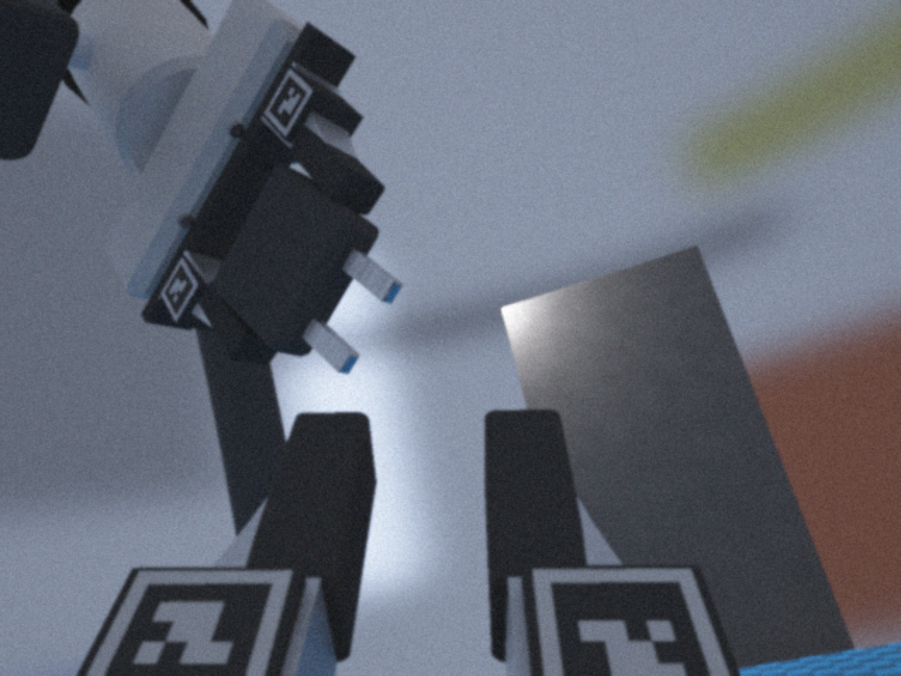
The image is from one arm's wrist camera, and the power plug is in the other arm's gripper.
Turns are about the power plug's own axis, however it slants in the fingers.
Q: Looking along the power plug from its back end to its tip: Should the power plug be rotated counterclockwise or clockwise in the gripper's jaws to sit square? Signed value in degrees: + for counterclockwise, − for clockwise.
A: -3.1

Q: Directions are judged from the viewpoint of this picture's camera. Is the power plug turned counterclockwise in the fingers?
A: no
